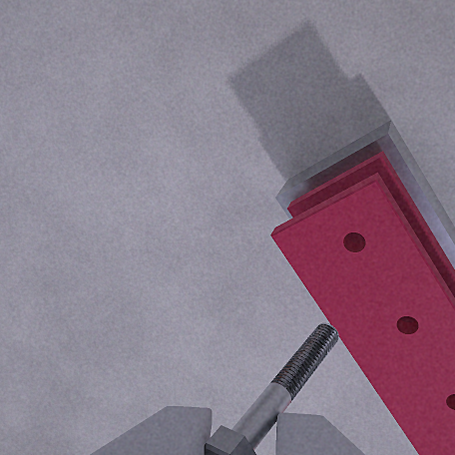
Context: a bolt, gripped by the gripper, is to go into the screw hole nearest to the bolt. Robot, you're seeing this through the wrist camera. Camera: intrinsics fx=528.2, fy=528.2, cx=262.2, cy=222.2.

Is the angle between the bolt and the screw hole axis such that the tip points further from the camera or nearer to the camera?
nearer

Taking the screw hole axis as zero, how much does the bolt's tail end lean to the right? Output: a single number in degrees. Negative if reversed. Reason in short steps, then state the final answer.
Tip at [328, 332]
20 mm back along its center line: [260, 417]
If it were straight, that would be at [303, 422]
The difference has a component of 43.6 px to the left
At about 7.75 px/mm, that's 43.6 / 7.75 = 5.6 mm
Its tail end leans asin(5.6 / 20) = 16° that way, so its tip points to the right
So: -16
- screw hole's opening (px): [354, 242]
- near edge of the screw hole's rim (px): [357, 232]
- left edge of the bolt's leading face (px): [317, 326]
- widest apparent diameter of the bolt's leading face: 25 px
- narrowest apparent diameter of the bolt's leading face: 17 px
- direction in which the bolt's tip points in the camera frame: [0.54, -0.41, 0.73]
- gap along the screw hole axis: 39.8 mm
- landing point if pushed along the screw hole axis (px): [355, 232]
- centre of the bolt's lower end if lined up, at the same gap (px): [326, 345]
